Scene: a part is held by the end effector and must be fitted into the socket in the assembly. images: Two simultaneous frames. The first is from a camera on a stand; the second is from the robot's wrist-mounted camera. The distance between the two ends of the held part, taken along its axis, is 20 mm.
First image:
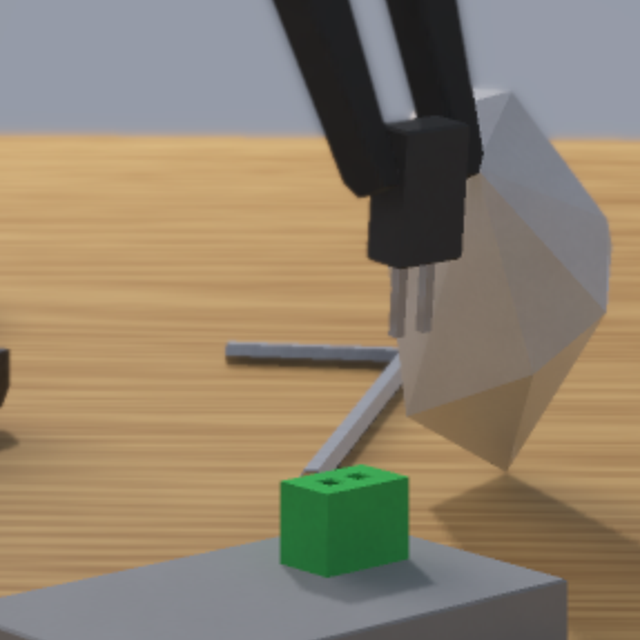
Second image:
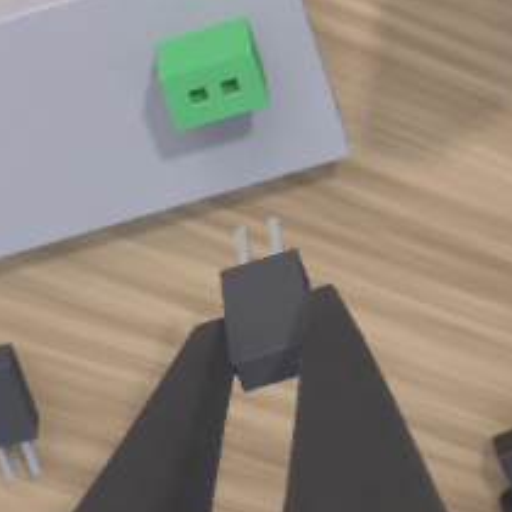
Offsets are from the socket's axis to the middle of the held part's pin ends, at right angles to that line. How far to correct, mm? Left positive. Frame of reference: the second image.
2.7 mm

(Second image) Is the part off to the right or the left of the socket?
It's off to the right.

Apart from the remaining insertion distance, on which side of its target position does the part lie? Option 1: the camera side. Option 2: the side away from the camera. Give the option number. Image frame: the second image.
2

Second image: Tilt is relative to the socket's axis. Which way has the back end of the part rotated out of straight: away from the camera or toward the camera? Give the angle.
Away from the camera, 5°
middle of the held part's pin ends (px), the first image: (409, 333)
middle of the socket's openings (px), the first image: (344, 478)
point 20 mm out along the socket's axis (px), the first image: (345, 274)
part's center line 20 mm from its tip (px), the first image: (422, 126)
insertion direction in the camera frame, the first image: [-0.01, 0.99, 0.16]
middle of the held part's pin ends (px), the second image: (257, 226)
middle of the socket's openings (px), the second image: (214, 92)
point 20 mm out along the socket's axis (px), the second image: (226, 198)
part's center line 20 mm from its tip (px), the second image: (277, 365)
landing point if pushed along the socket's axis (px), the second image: (246, 145)
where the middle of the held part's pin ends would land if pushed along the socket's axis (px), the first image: (409, 491)

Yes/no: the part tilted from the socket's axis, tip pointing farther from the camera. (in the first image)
yes
